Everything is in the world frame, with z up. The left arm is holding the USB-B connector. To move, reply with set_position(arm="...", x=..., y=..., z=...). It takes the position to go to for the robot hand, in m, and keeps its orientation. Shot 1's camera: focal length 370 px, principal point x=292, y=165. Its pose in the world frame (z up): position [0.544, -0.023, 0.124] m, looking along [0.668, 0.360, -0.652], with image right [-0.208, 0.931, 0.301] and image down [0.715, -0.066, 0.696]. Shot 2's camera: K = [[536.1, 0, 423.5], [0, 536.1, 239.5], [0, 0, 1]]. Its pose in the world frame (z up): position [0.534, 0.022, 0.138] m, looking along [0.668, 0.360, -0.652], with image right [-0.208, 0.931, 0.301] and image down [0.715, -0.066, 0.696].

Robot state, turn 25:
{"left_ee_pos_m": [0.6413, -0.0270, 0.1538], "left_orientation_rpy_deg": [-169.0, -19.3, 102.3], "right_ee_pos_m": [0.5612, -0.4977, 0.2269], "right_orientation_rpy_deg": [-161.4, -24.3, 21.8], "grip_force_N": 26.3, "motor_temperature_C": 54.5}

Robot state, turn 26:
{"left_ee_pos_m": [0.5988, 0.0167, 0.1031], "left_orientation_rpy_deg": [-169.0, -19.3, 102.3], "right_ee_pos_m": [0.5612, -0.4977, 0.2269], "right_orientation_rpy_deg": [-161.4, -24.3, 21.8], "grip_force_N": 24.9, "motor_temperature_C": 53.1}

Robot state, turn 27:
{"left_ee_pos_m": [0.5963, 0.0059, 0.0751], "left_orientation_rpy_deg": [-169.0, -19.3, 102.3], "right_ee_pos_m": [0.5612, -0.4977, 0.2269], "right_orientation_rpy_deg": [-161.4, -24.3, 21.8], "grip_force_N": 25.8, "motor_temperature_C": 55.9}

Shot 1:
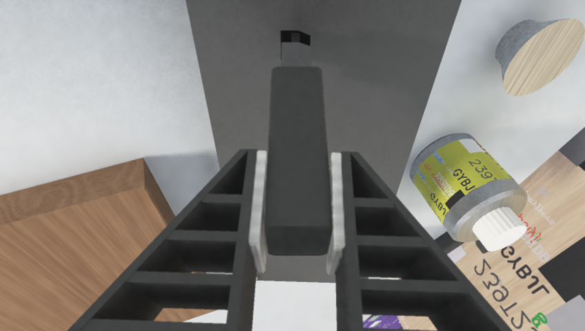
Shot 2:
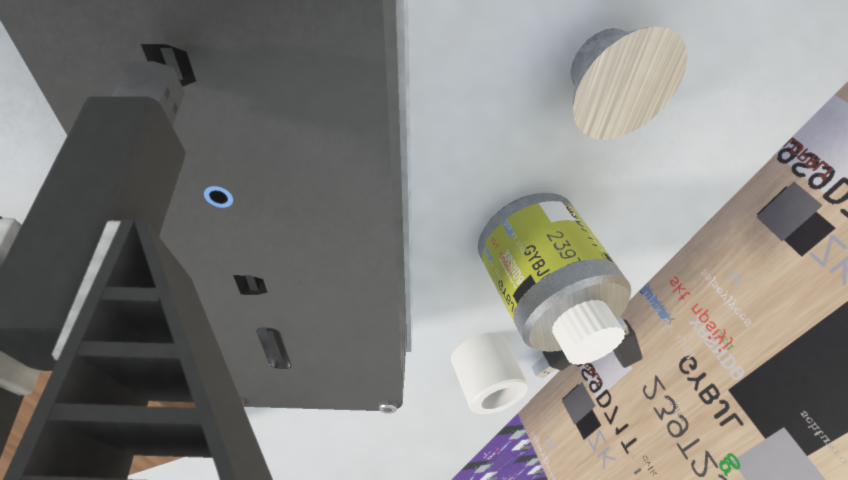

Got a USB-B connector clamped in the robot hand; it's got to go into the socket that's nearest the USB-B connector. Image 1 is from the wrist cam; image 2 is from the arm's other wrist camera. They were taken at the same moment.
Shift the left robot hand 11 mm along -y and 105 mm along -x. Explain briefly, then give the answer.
Now at [0.5963, 0.0059, 0.0751]
Move by [-0.1050, -0.0110, 0.0000]
x: 0.5963 - 0.1050 = 0.4913
y: 0.0059 - 0.0110 = -0.0051
z: 0.0751 + 0.0000 = 0.0751
Final answer: set_position(arm="left", x=0.4913, y=-0.0051, z=0.0751)
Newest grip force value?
25.8 N
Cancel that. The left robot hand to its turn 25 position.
set_position(arm="left", x=0.6413, y=-0.0270, z=0.1538)
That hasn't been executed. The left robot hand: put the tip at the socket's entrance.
set_position(arm="left", x=0.5967, y=0.0077, z=0.0694)
